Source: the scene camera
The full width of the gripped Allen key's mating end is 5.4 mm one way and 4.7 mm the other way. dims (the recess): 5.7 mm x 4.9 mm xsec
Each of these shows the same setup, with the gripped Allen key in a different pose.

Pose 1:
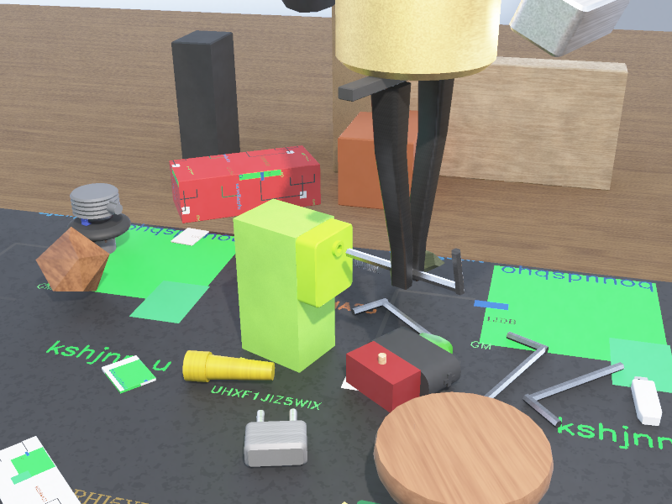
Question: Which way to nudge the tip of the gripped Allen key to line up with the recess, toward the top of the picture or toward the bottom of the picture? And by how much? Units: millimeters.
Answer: 0.4 mm up

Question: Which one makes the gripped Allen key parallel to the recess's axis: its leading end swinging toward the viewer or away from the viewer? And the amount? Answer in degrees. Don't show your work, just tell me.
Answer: 1° toward

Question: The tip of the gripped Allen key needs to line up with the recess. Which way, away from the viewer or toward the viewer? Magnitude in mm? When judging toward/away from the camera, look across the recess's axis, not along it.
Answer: 1.1 mm away
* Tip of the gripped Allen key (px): (347, 252)
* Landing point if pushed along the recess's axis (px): (338, 249)
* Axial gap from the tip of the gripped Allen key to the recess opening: 6.8 mm

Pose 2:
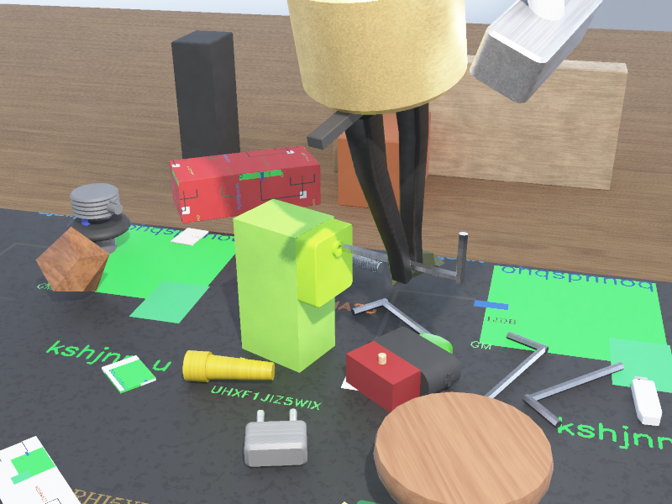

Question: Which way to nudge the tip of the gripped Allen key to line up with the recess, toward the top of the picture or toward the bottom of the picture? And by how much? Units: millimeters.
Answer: 1.6 mm down

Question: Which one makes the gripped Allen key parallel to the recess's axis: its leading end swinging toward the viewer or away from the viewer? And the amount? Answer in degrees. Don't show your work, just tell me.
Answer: 3° away

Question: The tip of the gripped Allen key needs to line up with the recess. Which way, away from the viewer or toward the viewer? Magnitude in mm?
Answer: 2.6 mm toward
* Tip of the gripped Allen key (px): (344, 247)
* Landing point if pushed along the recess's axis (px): (342, 247)
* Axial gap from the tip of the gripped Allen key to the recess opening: 1.5 mm

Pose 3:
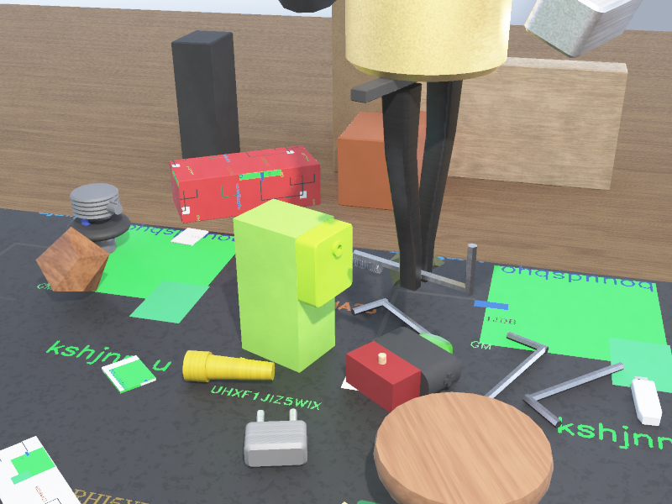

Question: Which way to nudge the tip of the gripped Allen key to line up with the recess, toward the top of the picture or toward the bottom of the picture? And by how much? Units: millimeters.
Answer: 0.0 mm

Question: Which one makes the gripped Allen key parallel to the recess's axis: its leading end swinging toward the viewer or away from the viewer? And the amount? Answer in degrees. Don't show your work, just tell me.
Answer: 0°

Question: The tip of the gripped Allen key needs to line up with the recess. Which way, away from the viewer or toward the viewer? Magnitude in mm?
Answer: 0.0 mm
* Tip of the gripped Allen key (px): (354, 253)
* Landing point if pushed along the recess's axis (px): (339, 248)
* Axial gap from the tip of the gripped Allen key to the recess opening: 11.3 mm

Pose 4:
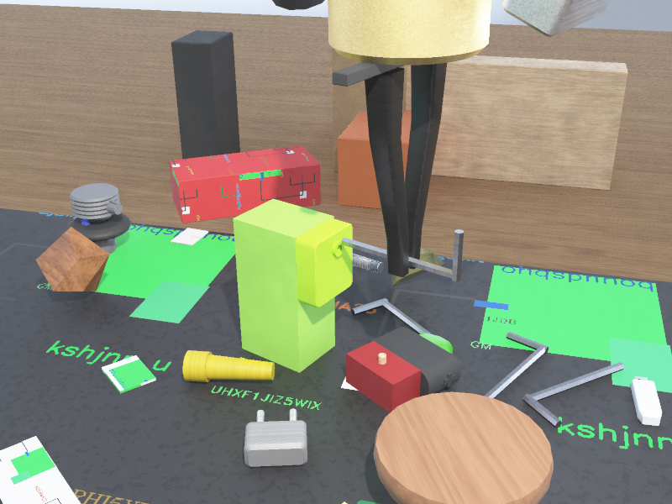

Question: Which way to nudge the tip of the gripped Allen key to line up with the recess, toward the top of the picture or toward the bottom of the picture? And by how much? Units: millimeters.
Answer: 5.2 mm down

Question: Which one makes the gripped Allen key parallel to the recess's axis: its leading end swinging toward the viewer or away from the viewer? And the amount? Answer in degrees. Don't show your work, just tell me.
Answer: 0°

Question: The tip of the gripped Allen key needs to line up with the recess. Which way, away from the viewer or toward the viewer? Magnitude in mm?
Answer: 3.3 mm away
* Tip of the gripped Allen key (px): (343, 241)
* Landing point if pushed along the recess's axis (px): (339, 239)
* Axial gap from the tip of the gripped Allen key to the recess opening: 3.0 mm

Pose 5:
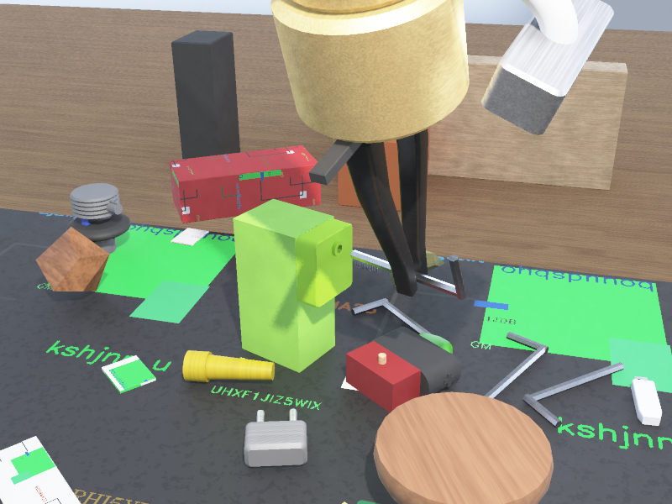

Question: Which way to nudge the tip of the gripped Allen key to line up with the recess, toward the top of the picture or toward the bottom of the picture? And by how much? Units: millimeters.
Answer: 0.5 mm up

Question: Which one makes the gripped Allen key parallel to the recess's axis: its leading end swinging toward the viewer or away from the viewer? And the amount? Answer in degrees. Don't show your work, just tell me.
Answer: 5° toward

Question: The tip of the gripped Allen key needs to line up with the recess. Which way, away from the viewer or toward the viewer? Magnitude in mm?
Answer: 1.5 mm away
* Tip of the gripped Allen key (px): (352, 253)
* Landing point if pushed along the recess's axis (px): (338, 249)
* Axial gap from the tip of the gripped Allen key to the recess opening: 10.9 mm

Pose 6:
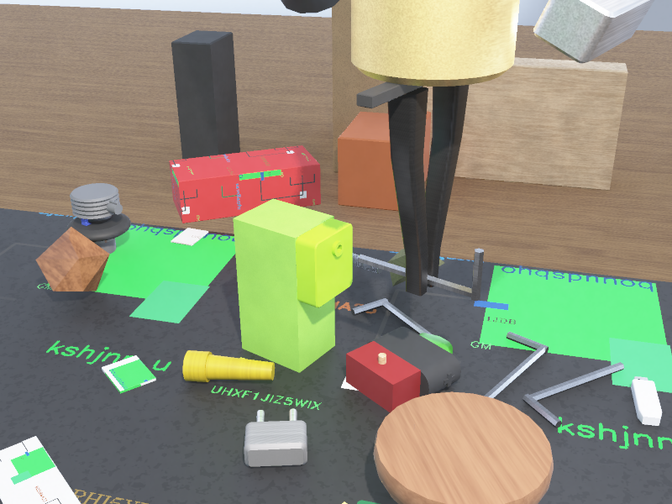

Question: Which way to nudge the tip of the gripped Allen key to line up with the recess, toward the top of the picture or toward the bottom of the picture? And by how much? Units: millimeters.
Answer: 1.6 mm up

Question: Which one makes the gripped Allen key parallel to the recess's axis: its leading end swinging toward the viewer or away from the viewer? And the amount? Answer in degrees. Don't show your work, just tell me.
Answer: 0°

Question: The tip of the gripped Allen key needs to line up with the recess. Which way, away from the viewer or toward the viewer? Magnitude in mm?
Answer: 1.1 mm away
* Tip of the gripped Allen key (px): (359, 258)
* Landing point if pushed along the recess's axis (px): (337, 251)
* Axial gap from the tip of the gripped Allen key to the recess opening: 16.3 mm

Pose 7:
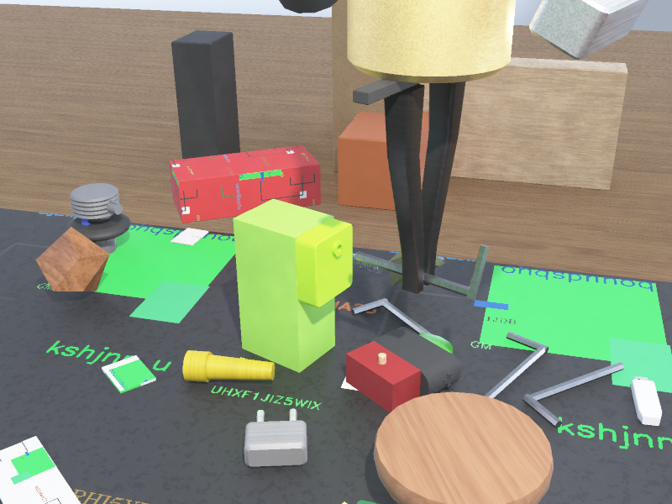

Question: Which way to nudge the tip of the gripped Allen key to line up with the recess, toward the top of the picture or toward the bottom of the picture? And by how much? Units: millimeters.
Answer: 0.5 mm up

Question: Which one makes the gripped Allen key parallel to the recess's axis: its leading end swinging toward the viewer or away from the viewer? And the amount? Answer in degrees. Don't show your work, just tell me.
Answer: 0°

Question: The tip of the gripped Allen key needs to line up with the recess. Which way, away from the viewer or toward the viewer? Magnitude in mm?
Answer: 2.8 mm away
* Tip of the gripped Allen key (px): (356, 255)
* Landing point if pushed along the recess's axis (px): (336, 249)
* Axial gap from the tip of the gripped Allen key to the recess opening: 14.5 mm
